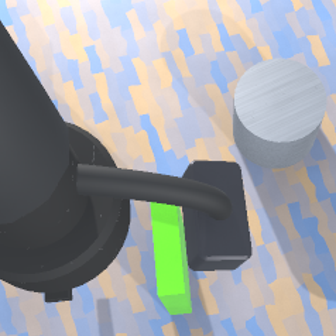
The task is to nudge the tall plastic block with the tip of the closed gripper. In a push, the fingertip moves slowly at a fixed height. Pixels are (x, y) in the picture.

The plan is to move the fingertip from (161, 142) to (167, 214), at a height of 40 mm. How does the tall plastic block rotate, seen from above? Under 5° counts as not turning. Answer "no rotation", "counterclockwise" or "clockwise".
no rotation
